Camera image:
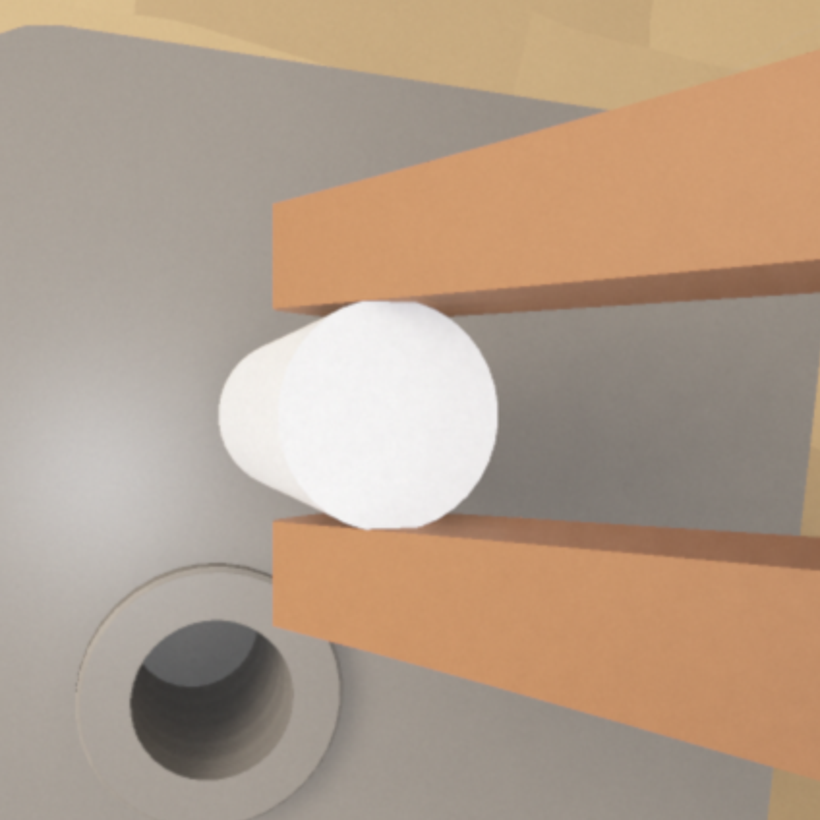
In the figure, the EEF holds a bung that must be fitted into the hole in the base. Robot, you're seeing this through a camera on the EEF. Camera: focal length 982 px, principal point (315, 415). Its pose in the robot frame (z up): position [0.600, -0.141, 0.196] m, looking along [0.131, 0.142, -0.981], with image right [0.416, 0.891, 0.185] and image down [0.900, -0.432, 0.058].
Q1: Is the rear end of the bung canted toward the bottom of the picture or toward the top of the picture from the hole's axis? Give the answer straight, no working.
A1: Up
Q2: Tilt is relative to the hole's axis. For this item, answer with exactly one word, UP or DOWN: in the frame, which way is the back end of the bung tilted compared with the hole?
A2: UP
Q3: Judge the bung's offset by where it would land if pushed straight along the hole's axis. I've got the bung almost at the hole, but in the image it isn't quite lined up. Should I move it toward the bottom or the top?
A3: bottom
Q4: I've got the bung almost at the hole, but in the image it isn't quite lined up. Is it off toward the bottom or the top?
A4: top
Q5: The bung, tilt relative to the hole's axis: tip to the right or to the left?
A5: Left
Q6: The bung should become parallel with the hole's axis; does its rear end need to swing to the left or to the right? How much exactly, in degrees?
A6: 5° left
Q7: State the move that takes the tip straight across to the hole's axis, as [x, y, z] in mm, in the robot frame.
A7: [18.5, -15.6, 0.0]
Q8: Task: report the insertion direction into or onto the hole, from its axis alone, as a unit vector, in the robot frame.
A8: [0.00, 0.00, -1.00]
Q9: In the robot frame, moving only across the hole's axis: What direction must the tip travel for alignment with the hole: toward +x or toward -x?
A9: +x
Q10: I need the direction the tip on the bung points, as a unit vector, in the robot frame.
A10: [0.02, -0.10, -1.00]
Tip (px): (292, 415)
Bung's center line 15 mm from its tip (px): (347, 415)
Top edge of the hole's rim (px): (212, 620)
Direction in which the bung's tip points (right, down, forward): [-0.26, 0.00, 0.97]
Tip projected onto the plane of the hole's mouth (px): (288, 413)
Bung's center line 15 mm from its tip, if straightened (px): (329, 428)
